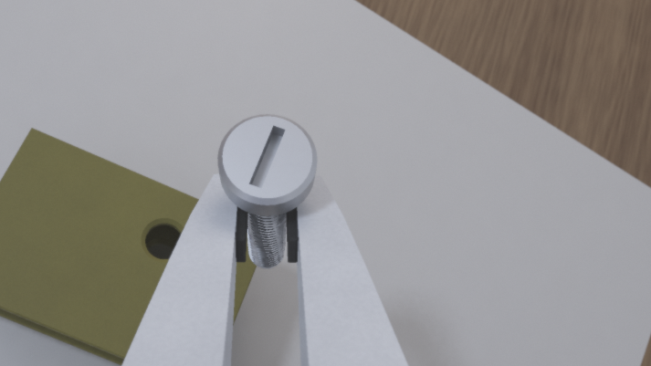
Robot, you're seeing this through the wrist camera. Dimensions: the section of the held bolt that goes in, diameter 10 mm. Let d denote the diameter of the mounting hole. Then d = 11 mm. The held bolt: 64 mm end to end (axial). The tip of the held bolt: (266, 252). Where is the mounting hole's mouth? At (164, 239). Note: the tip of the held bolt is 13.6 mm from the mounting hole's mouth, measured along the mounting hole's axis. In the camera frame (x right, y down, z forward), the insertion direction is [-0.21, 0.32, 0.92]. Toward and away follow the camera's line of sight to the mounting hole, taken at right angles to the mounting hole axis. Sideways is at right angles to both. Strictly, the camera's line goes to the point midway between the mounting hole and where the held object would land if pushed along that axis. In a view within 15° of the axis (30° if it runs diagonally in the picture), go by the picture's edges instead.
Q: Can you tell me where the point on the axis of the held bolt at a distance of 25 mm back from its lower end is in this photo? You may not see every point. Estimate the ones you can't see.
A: (266, 222)
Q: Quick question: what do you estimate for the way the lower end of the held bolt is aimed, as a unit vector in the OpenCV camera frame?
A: [-0.02, 0.36, 0.93]
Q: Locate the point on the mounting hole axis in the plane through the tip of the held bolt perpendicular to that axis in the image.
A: (167, 226)
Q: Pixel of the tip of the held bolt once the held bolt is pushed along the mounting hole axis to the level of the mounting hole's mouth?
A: (257, 263)
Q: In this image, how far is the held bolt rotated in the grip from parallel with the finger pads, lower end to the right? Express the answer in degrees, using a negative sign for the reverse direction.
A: 0
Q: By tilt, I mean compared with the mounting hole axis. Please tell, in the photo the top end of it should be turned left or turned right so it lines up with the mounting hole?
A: right
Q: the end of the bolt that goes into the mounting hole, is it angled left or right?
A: right
